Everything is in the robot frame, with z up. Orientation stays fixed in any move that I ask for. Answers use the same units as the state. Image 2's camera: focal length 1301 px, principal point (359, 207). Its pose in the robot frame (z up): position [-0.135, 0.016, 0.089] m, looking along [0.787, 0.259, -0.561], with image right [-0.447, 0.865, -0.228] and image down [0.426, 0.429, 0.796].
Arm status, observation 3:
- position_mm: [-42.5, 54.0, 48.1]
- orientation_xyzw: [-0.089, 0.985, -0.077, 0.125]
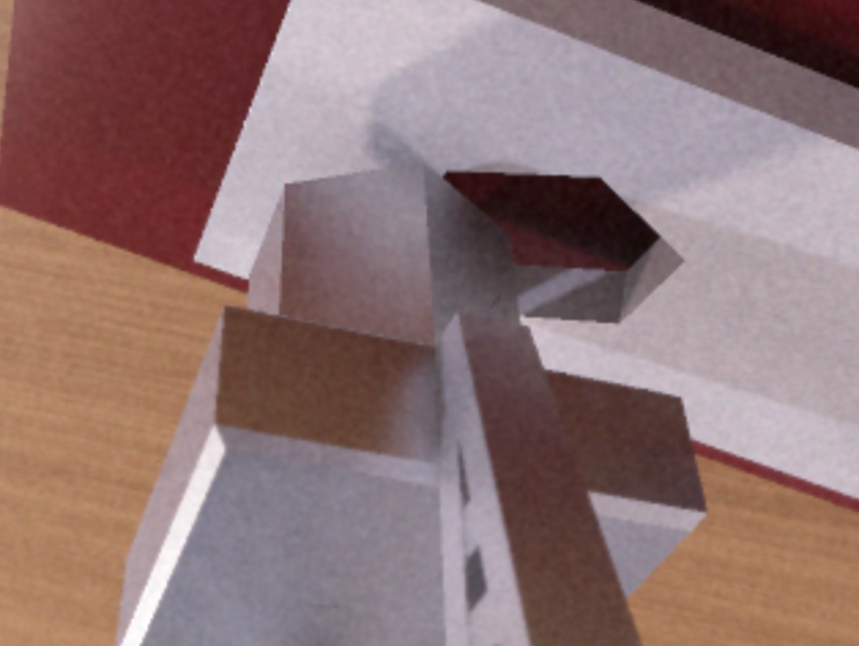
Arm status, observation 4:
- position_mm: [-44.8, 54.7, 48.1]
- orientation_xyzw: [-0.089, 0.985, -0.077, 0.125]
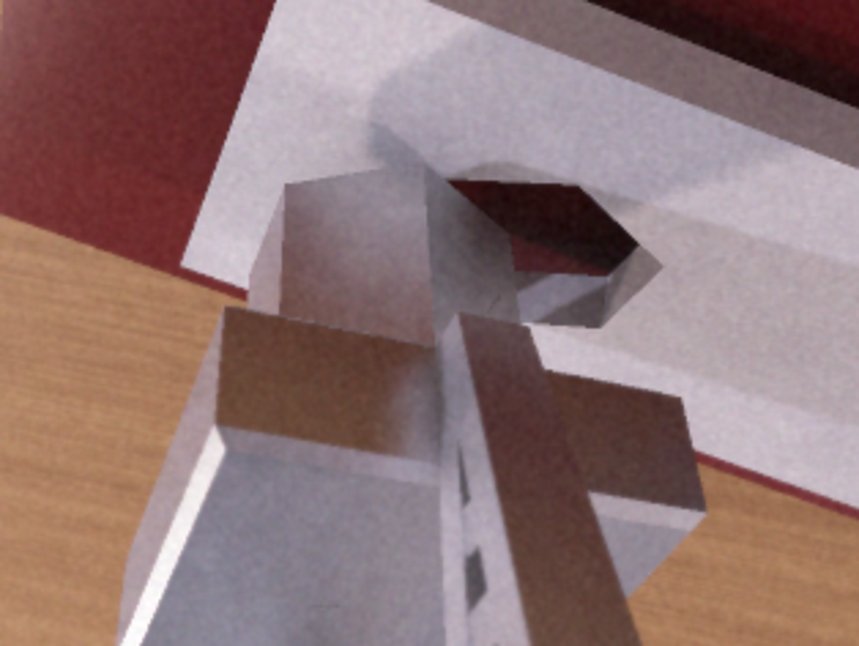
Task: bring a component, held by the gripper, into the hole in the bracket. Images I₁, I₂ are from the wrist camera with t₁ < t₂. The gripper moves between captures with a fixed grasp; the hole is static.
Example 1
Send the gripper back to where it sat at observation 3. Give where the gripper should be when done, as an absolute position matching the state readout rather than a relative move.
[-42.5, 54.0, 48.1]
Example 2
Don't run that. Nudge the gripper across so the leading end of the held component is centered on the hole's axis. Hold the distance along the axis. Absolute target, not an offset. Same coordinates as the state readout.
[-46.2, 68.7, 48.1]
